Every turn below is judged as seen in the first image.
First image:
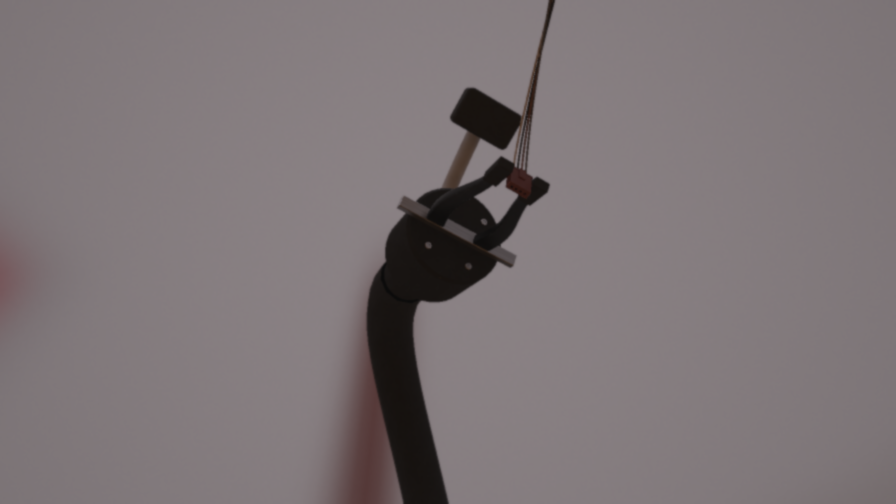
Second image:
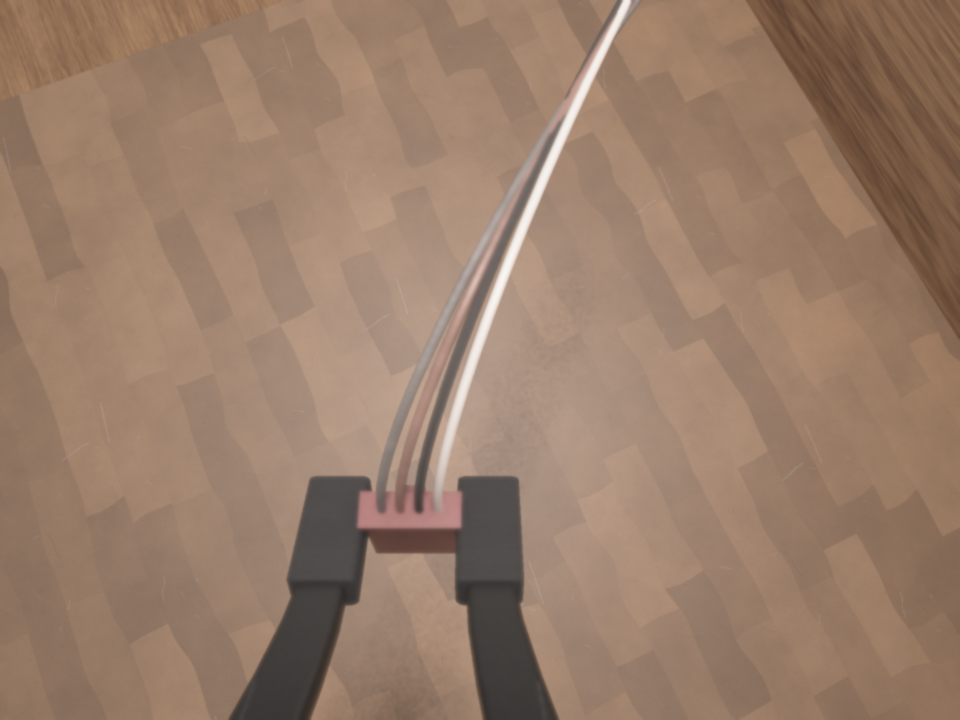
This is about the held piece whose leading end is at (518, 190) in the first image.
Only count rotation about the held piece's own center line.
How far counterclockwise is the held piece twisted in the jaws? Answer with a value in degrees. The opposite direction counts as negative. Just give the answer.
0
